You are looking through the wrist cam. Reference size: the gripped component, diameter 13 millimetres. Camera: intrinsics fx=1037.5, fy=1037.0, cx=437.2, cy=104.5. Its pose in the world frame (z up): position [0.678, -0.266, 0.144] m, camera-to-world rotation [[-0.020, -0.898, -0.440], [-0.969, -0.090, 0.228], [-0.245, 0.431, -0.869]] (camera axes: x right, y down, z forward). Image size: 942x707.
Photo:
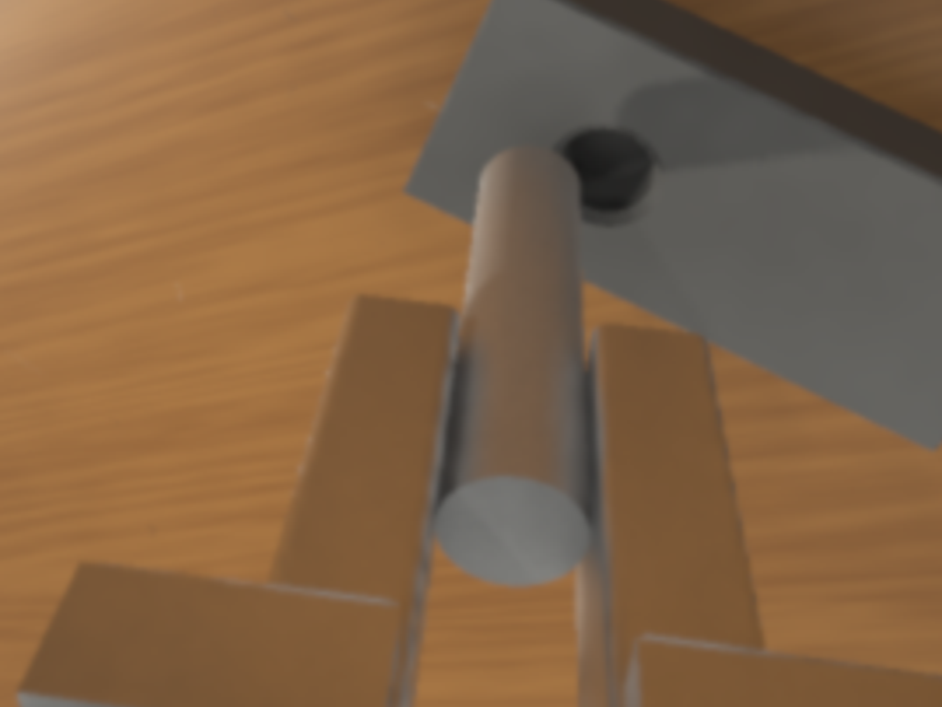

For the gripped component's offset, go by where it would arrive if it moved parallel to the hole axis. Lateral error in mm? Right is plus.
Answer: -9.2 mm

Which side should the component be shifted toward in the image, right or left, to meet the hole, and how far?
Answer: Right, 9.2 mm
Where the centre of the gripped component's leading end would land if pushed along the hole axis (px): (543, 148)
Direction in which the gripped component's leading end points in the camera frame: [0.11, -0.45, 0.88]

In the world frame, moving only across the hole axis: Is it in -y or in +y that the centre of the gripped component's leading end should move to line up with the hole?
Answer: -y
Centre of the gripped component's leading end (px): (529, 189)

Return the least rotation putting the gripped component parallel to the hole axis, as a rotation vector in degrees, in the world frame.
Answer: [-8, 1, 0]

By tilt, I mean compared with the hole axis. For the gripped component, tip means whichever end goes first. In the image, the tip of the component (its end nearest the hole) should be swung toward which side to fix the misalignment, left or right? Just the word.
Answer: right

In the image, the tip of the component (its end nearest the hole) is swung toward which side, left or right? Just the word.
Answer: left

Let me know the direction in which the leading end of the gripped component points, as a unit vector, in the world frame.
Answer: [0.02, 0.14, -0.99]

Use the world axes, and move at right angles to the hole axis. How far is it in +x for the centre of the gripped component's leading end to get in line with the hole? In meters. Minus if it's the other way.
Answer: -0.0034
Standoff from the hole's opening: 0.0113 m

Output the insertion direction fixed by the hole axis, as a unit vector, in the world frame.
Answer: [0.00, 0.00, -1.00]
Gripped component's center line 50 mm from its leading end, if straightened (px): (434, 471)
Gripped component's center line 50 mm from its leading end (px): (514, 488)
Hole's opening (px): (604, 176)
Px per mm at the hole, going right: 7.3

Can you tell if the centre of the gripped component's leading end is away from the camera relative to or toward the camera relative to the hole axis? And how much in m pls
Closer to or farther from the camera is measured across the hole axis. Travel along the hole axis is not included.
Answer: Toward, 0.0017 m
